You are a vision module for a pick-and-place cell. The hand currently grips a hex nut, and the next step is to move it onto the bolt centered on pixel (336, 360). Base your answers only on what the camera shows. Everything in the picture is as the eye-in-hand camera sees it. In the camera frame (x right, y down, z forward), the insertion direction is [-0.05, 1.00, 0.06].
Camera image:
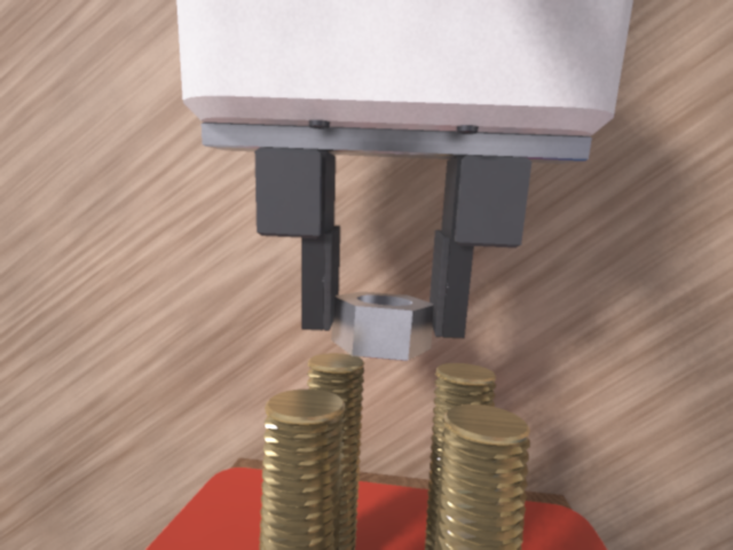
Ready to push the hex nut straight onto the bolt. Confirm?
Not yet. Swing the hex nut's rear end 3 degrees farther from the camera, pivoting on its leading end. Shift the hex nut 12.3 mm left and 9.0 mm closer to the camera. Then push it straight on.

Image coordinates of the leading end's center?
(380,345)

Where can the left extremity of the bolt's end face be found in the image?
(310,358)

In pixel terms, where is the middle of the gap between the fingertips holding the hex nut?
(382,322)

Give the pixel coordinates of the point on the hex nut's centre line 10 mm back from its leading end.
(383,312)

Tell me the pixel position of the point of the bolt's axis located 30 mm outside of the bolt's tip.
(341,250)

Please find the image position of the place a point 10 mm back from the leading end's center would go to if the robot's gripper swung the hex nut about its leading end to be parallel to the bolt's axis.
(382,311)

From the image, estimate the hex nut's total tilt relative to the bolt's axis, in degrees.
3
